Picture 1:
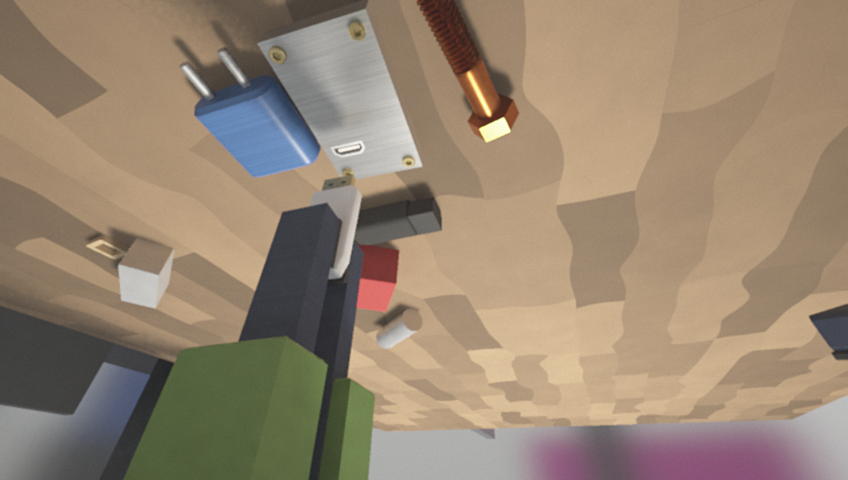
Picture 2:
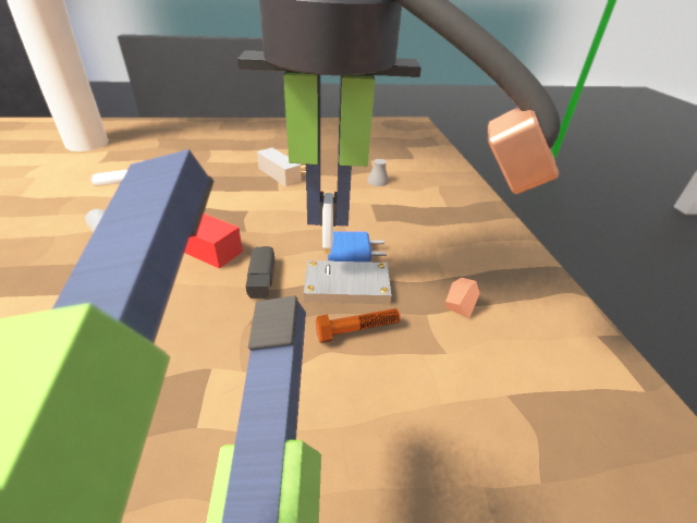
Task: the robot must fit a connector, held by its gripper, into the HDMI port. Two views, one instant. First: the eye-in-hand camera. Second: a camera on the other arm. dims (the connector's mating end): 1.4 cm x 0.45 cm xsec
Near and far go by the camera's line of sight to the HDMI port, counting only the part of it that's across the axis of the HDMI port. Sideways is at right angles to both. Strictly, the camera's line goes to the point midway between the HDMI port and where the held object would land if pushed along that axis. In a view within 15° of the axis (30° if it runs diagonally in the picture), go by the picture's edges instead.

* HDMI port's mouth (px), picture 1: (348, 149)
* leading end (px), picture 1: (341, 180)
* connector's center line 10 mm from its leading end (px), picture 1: (337, 196)
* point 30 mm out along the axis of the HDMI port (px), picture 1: (337, 193)
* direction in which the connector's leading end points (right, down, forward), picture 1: [0.03, -0.80, 0.60]
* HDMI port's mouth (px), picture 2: (327, 269)
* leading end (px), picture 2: (328, 249)
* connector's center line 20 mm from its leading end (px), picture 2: (328, 230)
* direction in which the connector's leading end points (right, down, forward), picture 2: [-0.04, 0.79, 0.61]
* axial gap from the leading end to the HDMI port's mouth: 21.6 mm
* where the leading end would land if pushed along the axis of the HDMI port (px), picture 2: (327, 269)
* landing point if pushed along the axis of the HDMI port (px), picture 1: (348, 149)

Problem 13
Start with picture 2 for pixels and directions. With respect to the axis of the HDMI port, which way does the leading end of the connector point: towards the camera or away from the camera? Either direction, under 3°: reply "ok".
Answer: ok

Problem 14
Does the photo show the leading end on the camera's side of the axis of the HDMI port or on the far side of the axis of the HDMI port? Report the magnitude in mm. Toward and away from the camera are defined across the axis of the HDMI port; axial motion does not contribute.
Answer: 0.0 mm
